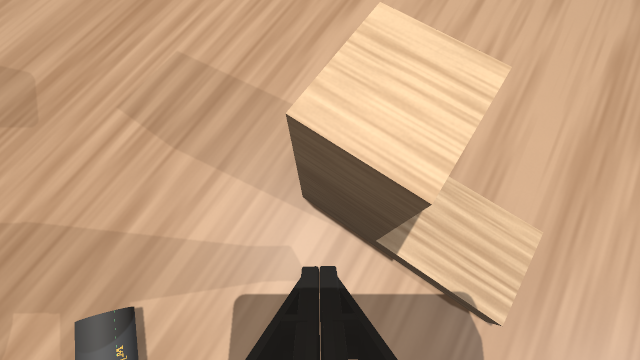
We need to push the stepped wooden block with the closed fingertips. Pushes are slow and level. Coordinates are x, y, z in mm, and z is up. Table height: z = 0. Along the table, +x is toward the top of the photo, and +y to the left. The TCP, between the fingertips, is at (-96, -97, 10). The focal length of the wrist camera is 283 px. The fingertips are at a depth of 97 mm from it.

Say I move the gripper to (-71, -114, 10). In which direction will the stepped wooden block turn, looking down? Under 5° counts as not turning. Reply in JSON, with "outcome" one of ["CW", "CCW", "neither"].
{"outcome": "neither"}
